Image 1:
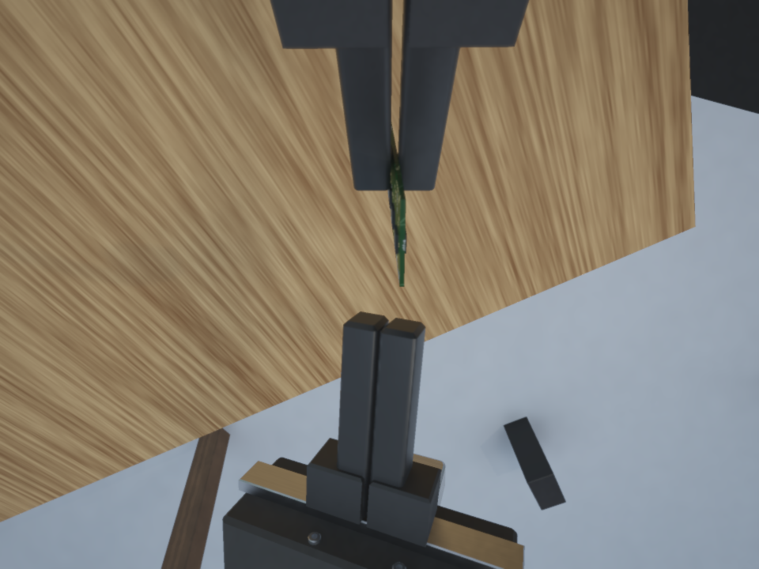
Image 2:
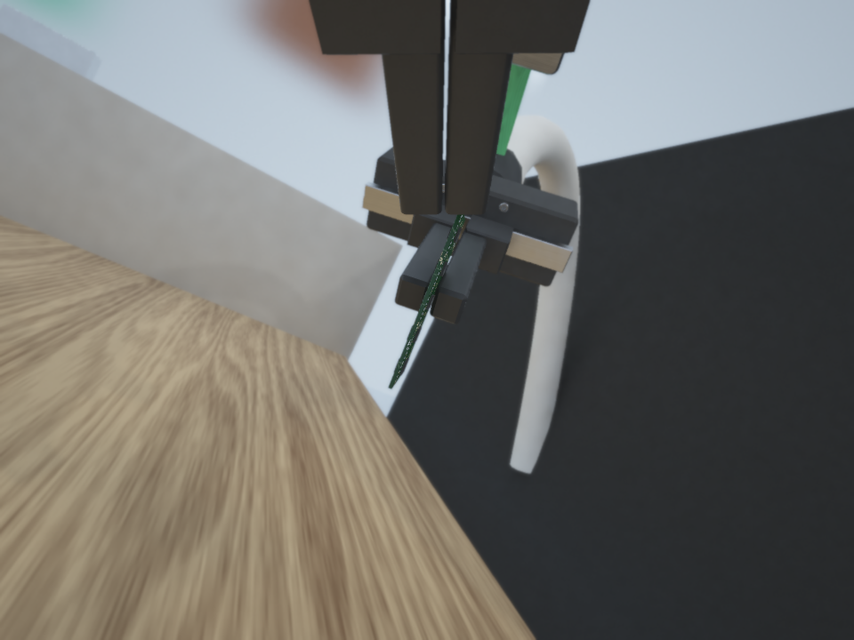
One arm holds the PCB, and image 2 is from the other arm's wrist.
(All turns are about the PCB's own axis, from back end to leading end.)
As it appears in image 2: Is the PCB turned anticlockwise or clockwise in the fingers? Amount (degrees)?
Clockwise, 4°
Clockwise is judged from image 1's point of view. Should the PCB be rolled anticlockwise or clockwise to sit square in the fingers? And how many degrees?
Clockwise, 4°
